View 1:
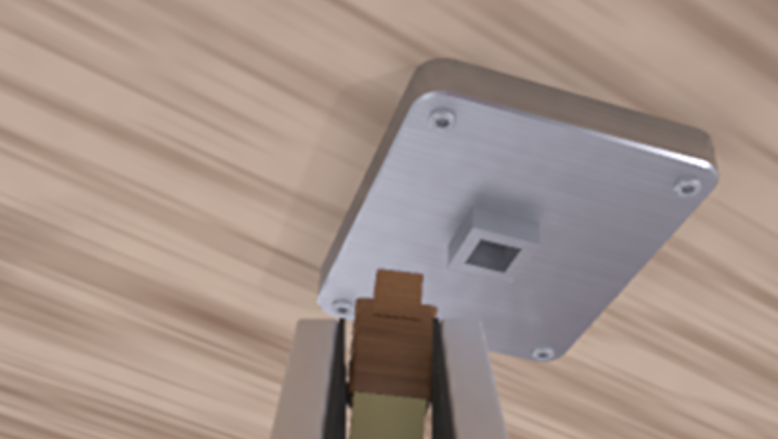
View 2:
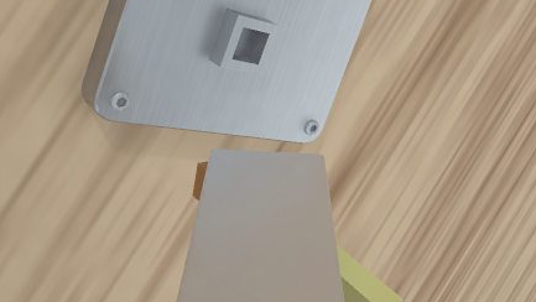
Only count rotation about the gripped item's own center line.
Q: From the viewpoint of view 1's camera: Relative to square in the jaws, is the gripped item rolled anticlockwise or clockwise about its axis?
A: Clockwise
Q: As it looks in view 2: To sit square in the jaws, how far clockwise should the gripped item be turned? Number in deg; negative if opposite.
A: -6
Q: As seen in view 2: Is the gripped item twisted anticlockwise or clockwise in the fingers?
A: Clockwise
